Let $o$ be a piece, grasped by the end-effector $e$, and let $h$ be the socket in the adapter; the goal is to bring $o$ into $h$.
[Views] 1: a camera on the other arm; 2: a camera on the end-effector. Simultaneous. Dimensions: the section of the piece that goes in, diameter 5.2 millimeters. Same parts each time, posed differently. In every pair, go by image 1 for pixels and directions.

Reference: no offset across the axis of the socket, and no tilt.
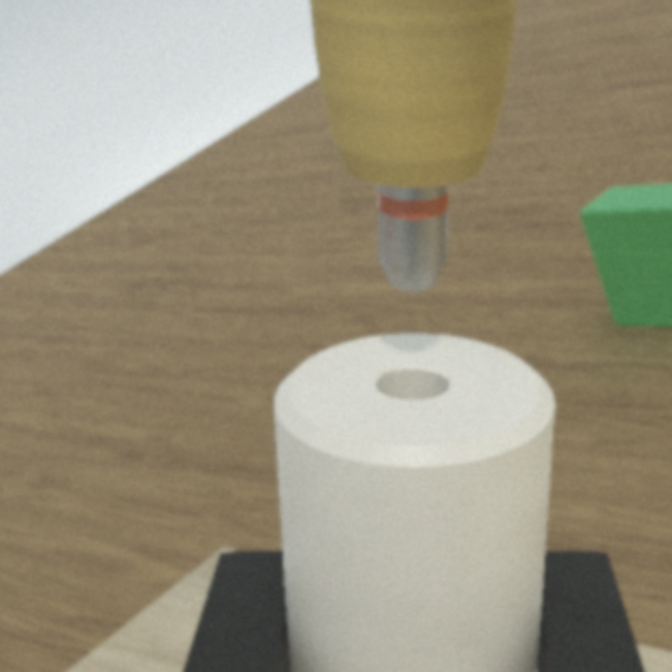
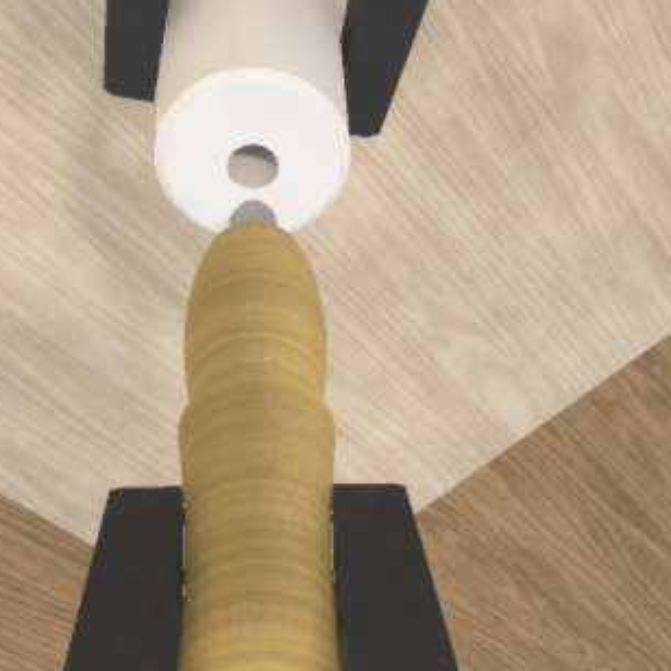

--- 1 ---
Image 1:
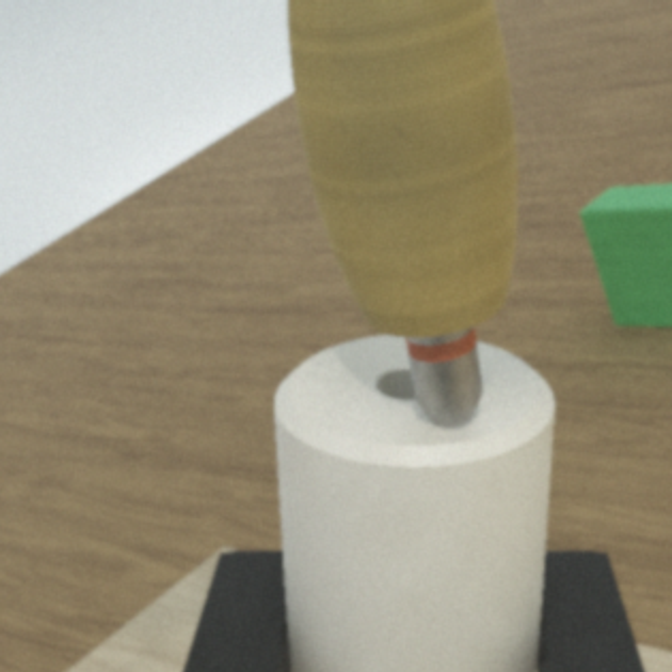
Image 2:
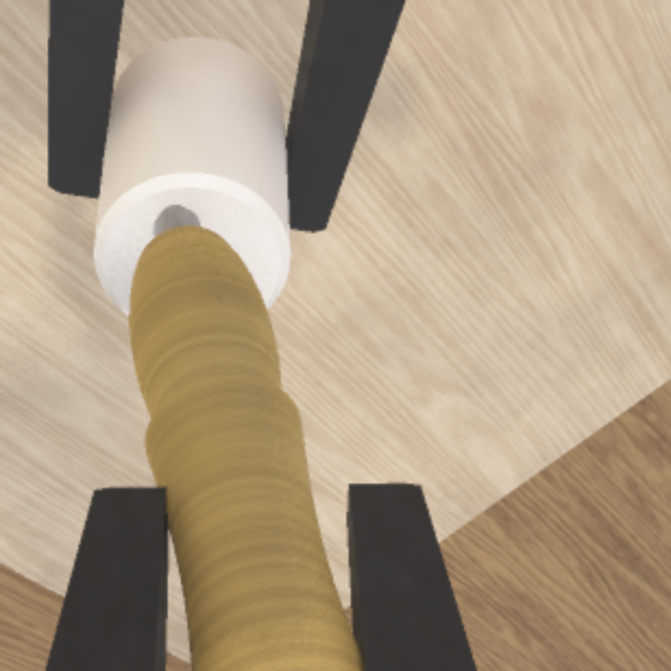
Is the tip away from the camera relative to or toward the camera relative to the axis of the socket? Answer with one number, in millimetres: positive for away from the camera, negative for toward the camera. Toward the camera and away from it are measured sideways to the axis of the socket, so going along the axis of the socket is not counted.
-7
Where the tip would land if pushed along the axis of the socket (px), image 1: (452, 421)

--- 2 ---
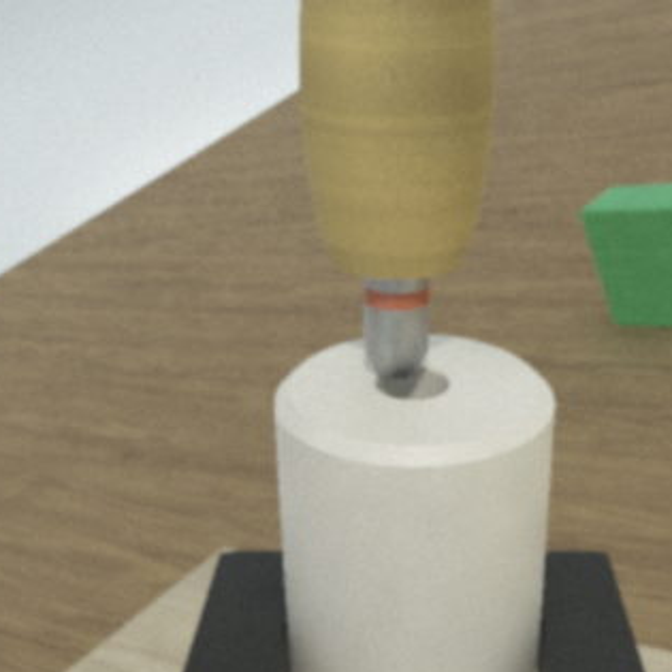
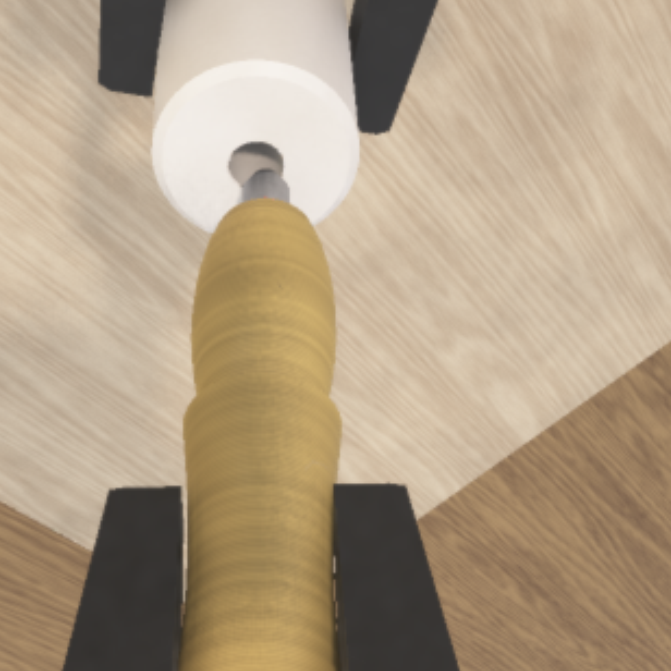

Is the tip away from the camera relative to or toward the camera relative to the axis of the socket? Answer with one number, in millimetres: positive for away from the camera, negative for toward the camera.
+1
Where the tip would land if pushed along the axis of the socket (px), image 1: (396, 375)

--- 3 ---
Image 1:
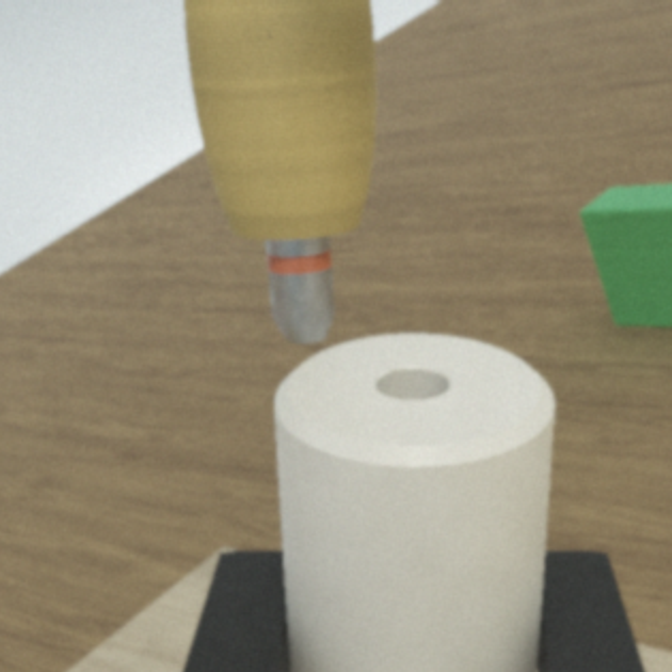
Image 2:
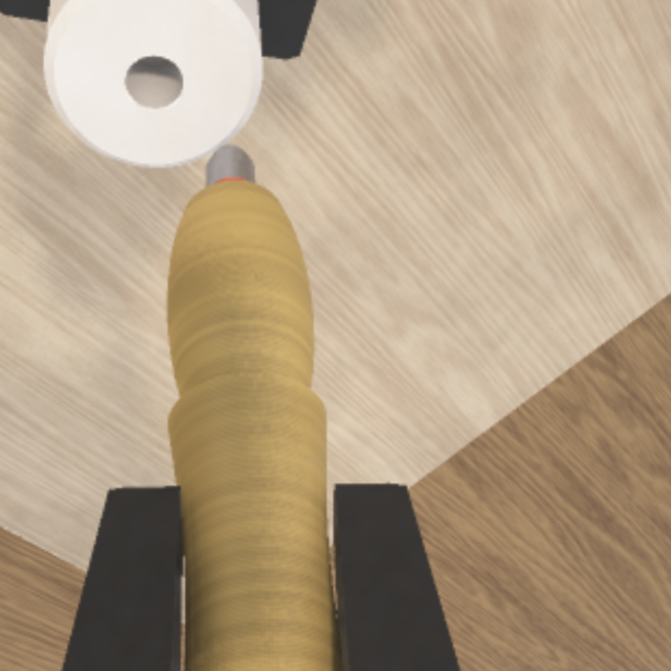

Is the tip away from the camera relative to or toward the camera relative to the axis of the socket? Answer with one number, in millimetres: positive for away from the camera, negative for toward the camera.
+7
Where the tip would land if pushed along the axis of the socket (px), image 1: (306, 348)

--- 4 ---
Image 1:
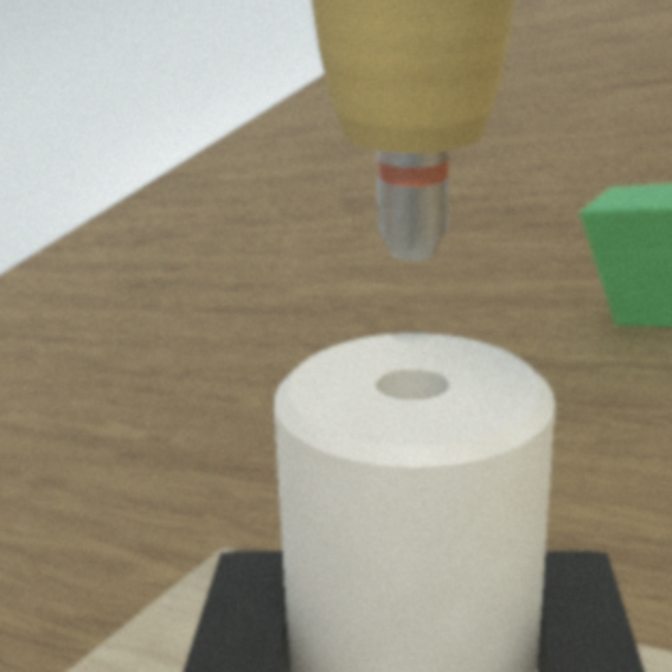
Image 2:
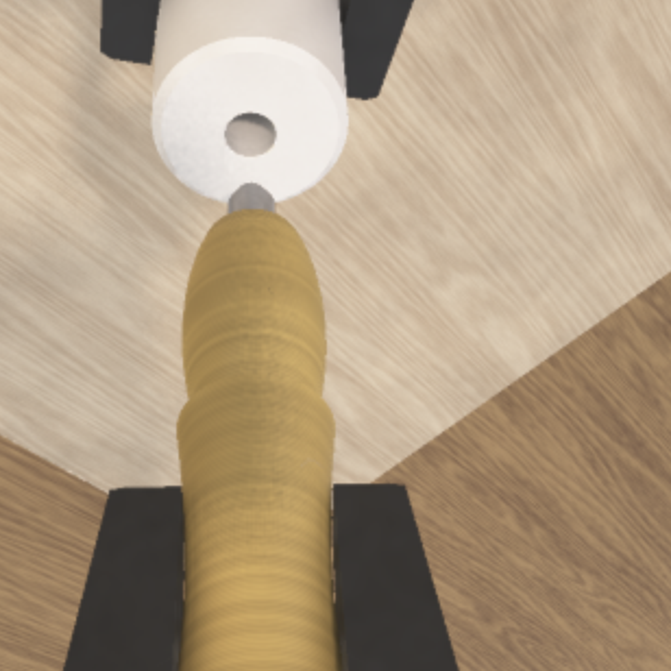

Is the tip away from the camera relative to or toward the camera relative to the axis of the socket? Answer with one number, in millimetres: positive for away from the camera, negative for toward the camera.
0
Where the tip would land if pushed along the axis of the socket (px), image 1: (412, 383)

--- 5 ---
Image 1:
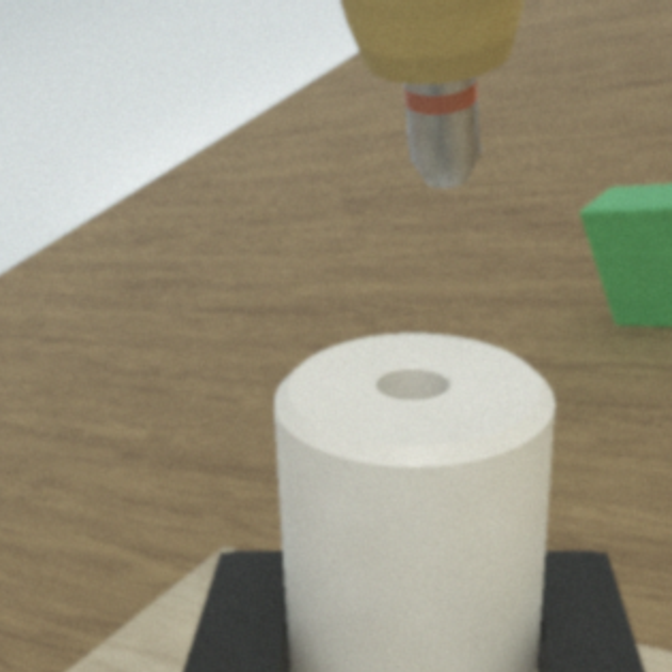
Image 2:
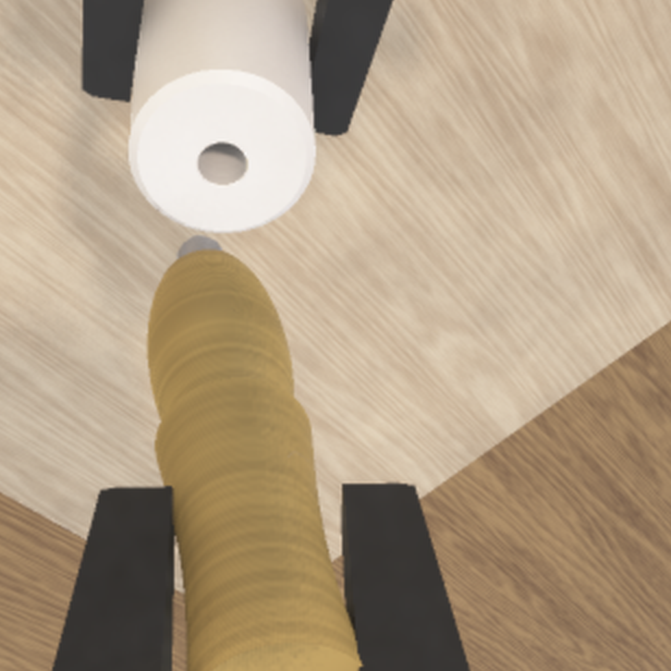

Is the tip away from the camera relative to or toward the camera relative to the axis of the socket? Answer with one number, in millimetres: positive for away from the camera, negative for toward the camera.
+1
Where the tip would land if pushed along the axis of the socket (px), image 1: (444, 379)
